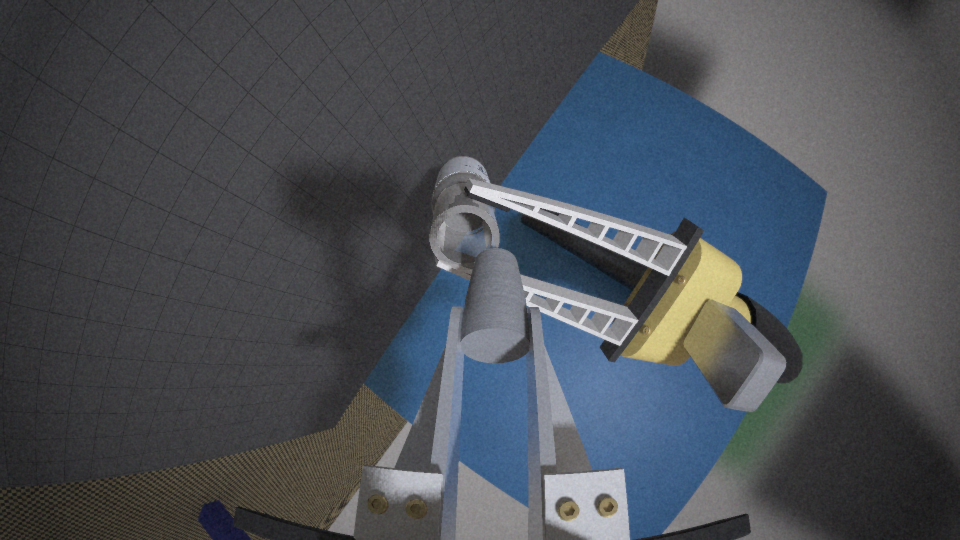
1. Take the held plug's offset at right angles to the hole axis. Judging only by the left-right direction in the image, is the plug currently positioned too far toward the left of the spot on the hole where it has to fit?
No
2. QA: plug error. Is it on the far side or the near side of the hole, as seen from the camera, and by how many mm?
Far side, 7 mm
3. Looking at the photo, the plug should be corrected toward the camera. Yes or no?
Yes
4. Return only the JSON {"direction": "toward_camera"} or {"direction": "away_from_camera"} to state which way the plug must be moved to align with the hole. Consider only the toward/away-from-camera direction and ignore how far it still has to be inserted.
{"direction": "toward_camera"}
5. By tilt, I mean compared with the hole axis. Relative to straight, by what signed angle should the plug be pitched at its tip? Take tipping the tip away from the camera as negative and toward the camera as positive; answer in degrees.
-21°
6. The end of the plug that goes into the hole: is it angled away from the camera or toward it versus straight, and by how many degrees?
Toward the camera, 21°
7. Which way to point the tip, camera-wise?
Away from the camera.
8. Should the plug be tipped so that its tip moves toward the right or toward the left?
Its tip should move toward the left.
